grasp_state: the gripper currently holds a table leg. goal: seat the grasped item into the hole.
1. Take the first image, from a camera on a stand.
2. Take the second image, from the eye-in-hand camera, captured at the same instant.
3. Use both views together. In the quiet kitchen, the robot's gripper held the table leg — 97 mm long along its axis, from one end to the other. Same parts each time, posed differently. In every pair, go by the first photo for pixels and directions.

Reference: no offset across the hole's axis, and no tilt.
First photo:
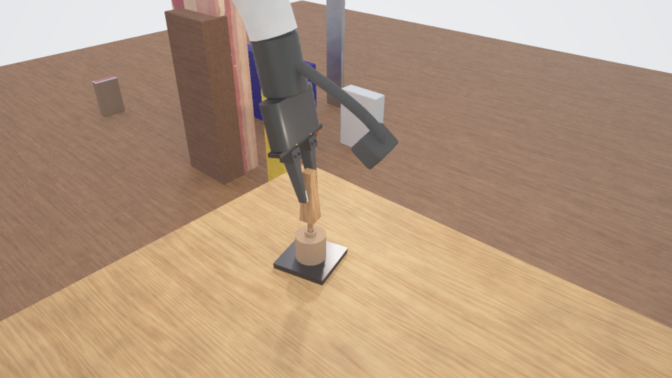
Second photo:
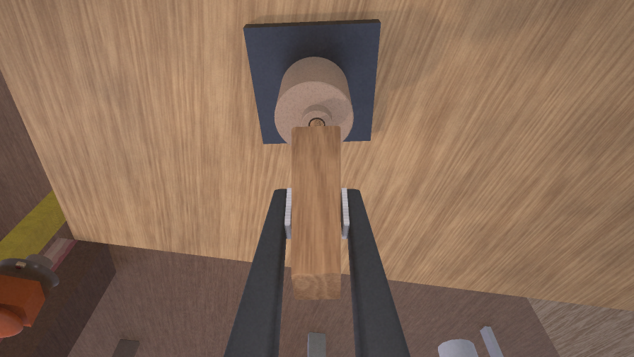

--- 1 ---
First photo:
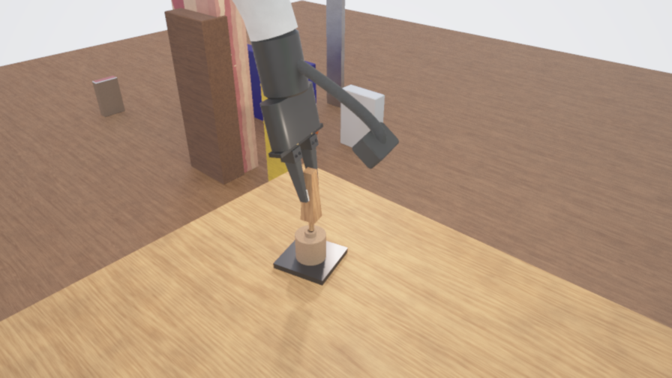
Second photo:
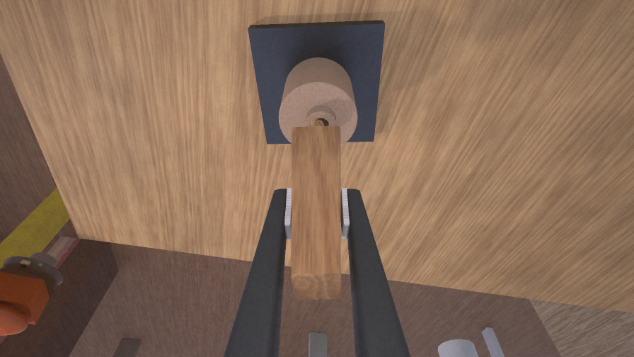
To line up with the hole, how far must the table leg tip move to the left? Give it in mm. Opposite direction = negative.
1.7

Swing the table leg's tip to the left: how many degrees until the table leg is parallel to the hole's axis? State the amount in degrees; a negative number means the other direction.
0

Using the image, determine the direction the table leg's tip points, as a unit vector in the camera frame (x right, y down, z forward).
[0.00, 0.84, 0.54]

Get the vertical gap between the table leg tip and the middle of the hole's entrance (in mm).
0.5

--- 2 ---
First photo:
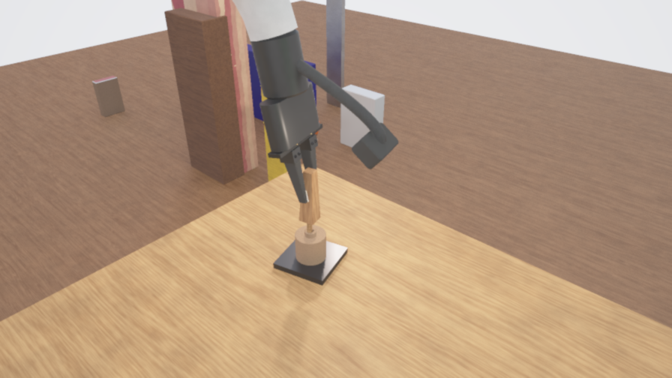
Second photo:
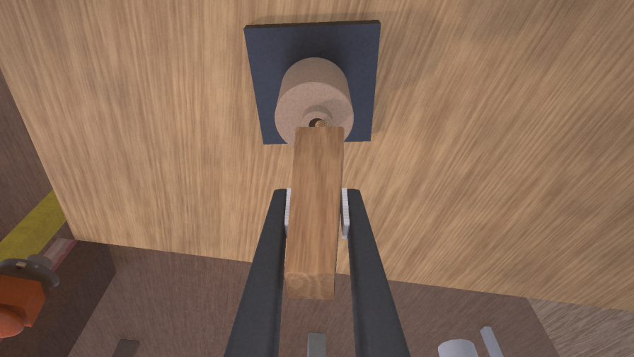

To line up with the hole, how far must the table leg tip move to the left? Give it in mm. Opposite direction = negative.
-1.4

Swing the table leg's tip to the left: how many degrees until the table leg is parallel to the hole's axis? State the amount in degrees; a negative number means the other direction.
-2

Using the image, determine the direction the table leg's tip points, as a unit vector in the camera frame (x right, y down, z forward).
[-0.03, 0.87, 0.50]

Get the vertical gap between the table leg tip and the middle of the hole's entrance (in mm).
0.3

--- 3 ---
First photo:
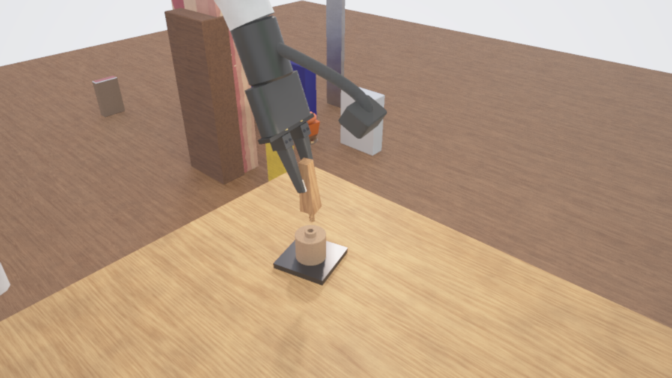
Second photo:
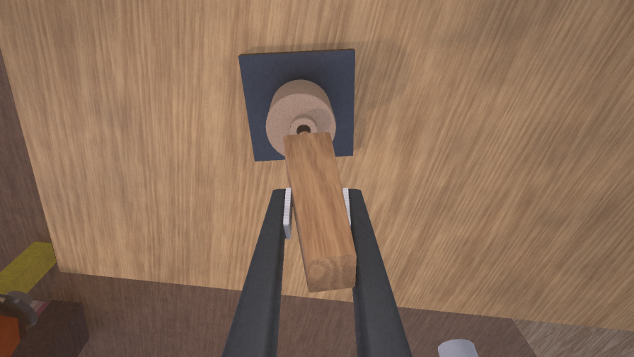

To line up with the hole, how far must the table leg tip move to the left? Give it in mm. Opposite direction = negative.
2.8

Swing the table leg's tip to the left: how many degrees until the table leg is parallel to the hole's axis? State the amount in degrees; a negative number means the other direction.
4

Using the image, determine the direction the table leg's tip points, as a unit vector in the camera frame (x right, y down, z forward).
[0.06, 0.82, 0.57]

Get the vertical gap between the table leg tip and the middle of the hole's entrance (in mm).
18.6
